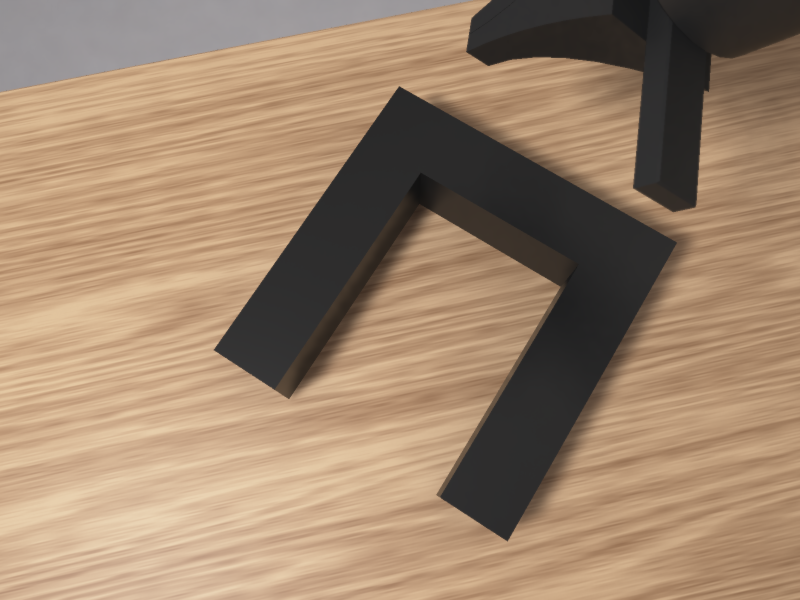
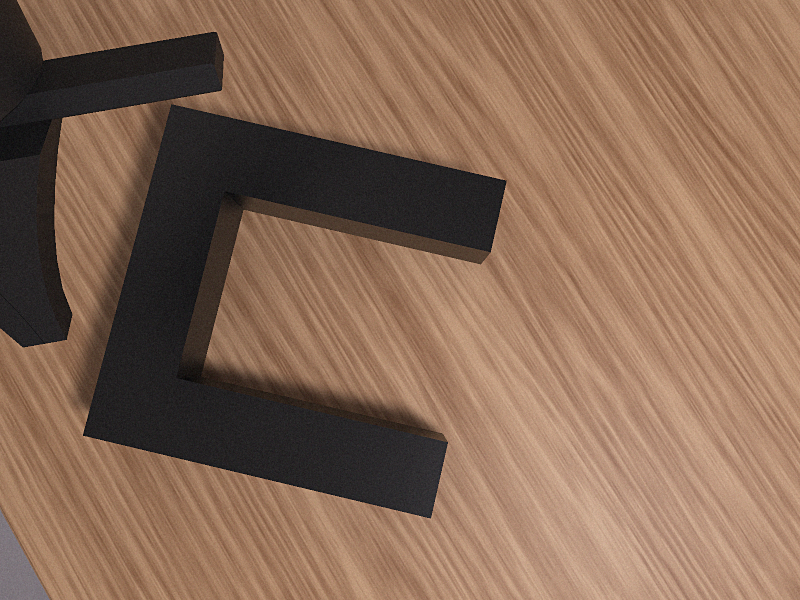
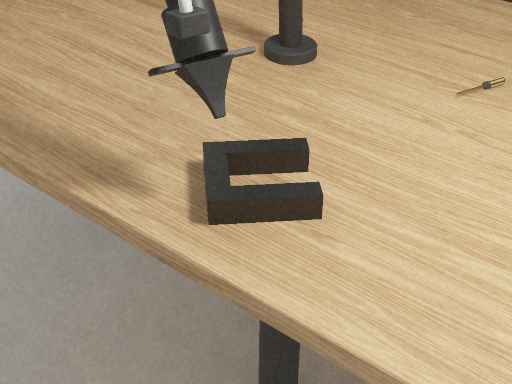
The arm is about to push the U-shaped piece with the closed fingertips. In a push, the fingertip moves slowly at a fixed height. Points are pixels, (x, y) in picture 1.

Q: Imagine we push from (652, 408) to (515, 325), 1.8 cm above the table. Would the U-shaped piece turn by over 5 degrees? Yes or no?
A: No
